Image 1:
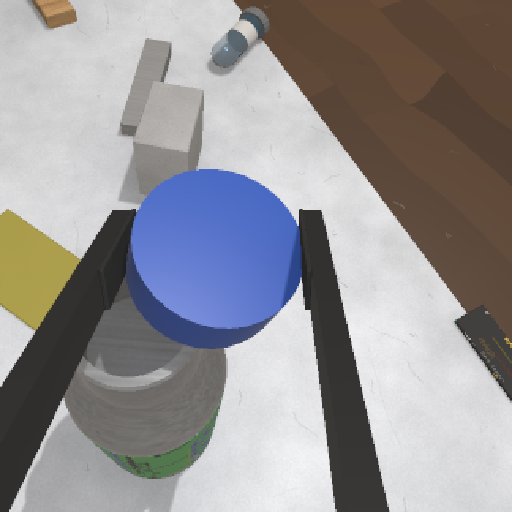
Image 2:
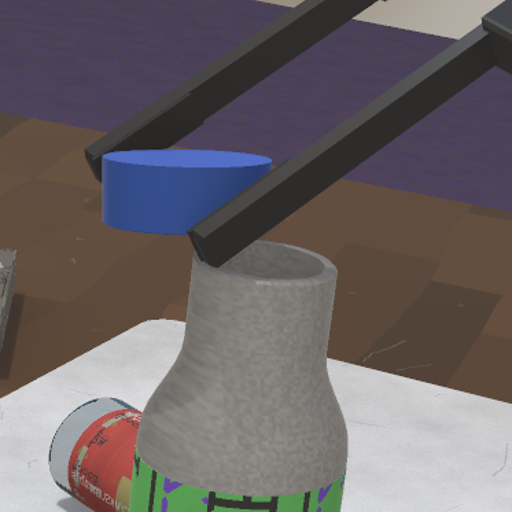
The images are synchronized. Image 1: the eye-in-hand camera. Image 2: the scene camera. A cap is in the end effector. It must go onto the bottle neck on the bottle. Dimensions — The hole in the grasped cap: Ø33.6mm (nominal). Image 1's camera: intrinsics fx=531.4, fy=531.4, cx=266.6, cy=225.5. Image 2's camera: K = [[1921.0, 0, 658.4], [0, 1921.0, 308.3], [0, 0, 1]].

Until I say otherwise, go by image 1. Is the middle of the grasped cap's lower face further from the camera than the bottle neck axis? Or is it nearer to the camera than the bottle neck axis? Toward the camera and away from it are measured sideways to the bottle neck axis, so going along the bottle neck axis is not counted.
Further

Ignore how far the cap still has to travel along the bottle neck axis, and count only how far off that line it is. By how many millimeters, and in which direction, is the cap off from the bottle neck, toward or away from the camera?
8.0 mm away from the camera

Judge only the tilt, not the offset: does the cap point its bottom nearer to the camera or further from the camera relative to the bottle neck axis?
Further

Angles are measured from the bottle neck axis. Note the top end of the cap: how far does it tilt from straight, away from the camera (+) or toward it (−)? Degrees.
-2°

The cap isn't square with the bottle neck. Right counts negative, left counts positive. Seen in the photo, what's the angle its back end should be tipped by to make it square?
10°

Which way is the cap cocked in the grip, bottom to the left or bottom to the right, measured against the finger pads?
Left
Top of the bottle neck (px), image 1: [133, 318]
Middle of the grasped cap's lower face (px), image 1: [207, 270]
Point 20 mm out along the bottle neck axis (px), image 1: [124, 282]
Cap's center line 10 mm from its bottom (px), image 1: [217, 252]
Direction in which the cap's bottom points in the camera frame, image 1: [-0.30, 0.47, 0.83]
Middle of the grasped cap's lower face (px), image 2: [187, 223]
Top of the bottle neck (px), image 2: [266, 260]
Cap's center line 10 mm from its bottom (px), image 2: [188, 178]
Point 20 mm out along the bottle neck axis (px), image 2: [277, 173]
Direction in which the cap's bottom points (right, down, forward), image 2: [-0.05, 0.98, 0.18]
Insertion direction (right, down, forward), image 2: [-0.18, 0.94, 0.29]
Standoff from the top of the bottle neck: 4.5 mm
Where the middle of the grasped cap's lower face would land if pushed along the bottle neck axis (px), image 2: [185, 242]
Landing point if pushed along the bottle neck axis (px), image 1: [206, 278]

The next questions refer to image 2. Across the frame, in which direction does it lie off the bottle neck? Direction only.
left

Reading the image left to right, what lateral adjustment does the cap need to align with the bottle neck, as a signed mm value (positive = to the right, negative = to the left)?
+17.9 mm

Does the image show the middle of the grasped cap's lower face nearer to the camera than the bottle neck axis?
No

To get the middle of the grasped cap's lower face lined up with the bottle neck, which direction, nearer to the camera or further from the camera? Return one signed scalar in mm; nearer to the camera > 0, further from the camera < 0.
+6.3
